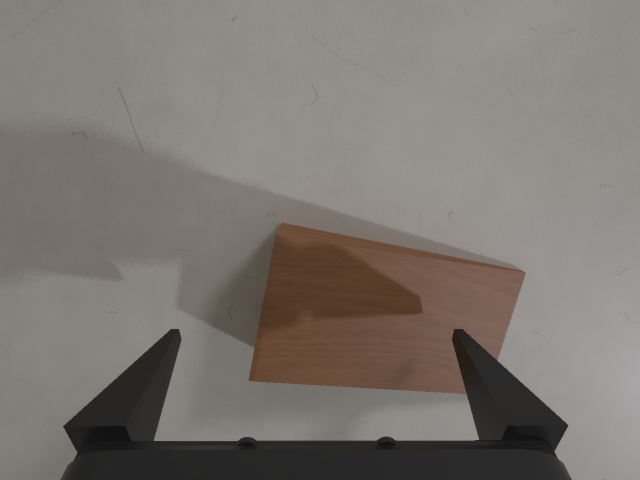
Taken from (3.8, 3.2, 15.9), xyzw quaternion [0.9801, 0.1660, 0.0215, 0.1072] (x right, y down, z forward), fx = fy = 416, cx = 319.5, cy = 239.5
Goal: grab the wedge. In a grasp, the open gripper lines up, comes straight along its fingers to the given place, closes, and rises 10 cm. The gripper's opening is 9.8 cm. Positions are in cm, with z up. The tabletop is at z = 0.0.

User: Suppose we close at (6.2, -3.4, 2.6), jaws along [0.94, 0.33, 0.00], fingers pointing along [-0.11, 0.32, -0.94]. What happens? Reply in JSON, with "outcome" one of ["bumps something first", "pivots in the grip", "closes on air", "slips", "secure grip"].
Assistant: {"outcome": "closes on air"}
